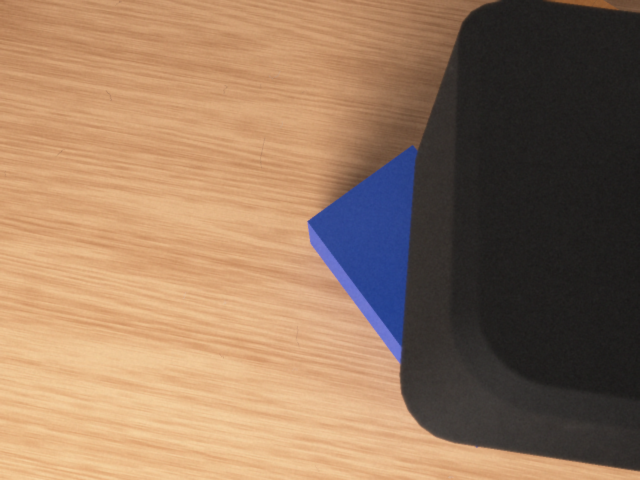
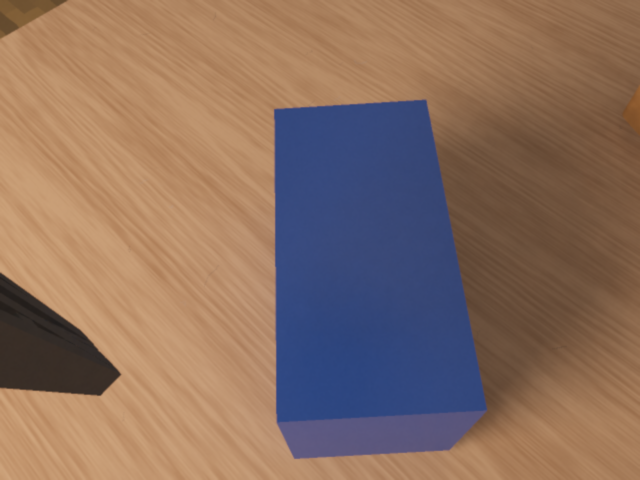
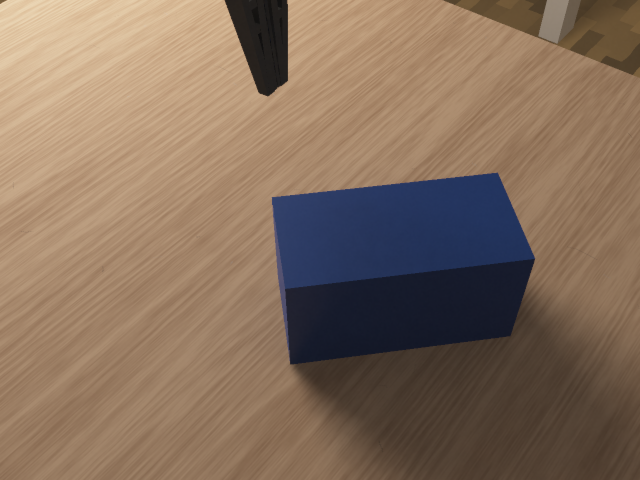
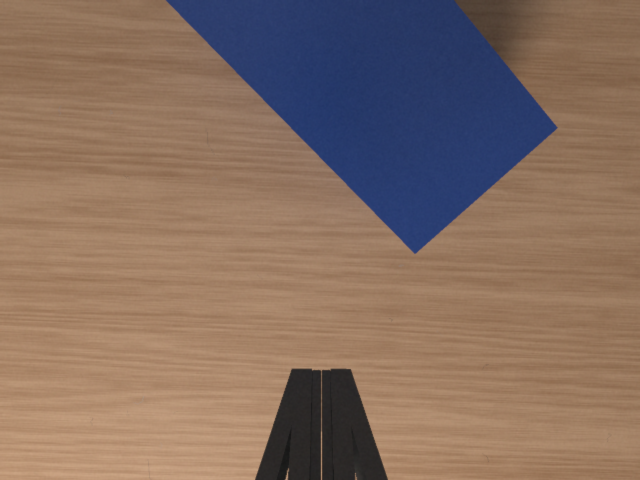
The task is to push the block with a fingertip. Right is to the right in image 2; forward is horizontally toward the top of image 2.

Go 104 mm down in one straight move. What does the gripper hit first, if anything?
The table
